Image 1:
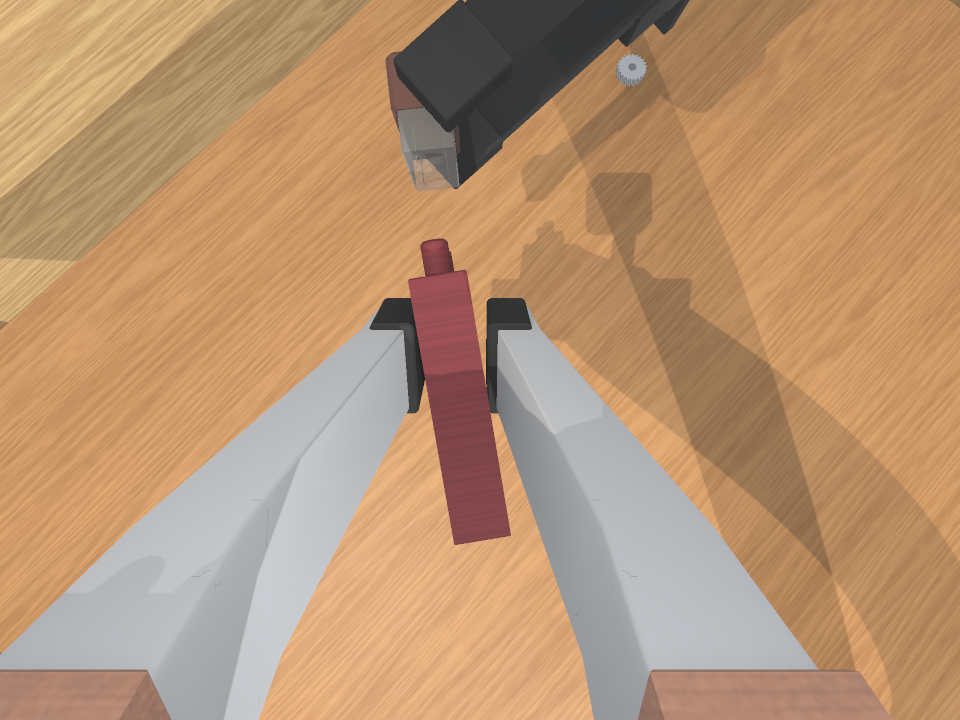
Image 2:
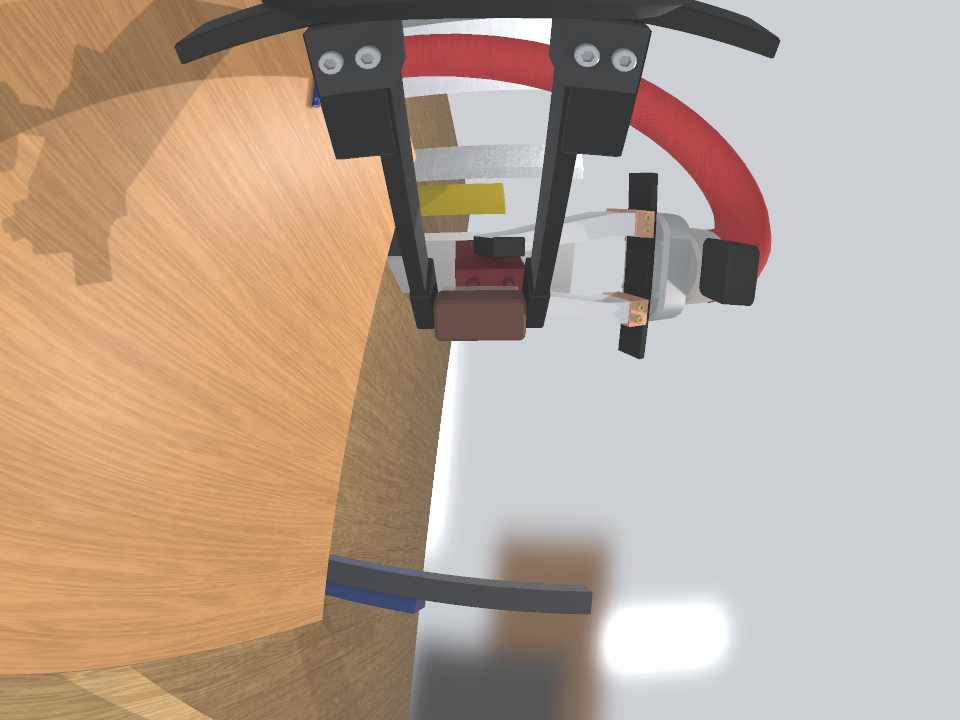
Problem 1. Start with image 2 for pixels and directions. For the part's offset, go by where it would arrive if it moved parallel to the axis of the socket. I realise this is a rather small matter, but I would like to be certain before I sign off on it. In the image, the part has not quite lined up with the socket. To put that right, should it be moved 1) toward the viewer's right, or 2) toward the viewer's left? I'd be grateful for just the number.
2
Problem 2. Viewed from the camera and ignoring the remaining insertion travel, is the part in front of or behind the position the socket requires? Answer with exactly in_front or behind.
behind
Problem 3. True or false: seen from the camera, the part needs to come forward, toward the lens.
True
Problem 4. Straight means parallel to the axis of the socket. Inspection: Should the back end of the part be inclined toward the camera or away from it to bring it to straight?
The back end should be inclined 3.3° away from the camera.
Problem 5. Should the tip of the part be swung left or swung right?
It should be swung left.
